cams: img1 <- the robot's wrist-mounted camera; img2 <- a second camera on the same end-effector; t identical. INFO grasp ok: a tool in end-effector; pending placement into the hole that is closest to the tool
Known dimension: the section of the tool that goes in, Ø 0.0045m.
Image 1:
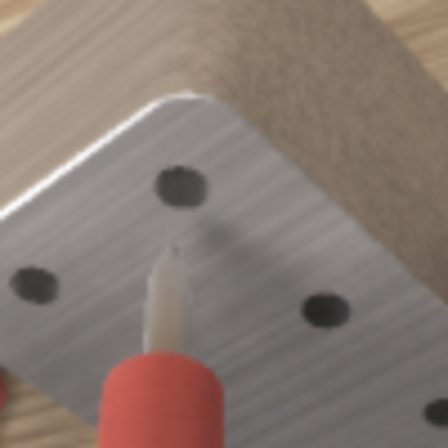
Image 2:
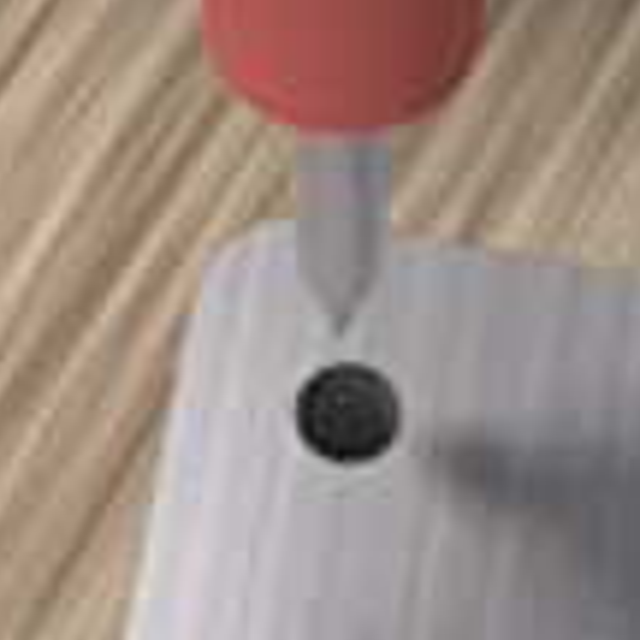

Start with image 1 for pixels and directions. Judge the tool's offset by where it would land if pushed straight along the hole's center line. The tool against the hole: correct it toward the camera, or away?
away
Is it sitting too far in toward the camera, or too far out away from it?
Too far in toward the camera
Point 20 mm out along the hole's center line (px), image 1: (163, 321)
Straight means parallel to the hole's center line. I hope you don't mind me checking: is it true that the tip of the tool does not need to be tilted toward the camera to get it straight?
No
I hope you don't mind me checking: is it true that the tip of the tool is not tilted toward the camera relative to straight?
Yes
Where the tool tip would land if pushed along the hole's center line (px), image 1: (181, 179)
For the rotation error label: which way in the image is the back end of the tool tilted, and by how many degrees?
Right, 3.0°
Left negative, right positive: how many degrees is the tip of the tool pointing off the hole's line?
-3.0°
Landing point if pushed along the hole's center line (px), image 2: (333, 397)
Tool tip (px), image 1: (172, 243)
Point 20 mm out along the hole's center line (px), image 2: (363, 264)
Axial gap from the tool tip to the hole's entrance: 10 mm
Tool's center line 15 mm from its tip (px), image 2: (341, 155)
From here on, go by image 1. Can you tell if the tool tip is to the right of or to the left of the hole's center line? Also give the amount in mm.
0 mm
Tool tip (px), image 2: (339, 328)
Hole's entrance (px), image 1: (182, 188)
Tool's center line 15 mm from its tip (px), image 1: (167, 335)
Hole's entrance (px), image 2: (348, 413)
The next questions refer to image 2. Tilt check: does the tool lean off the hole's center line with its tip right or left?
Right
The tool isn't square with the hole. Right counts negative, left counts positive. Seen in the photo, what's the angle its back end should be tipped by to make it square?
-2.0°
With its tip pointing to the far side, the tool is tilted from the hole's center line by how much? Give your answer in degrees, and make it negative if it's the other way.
-8.4
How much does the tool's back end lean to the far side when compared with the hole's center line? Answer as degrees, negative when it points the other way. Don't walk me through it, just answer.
8.4
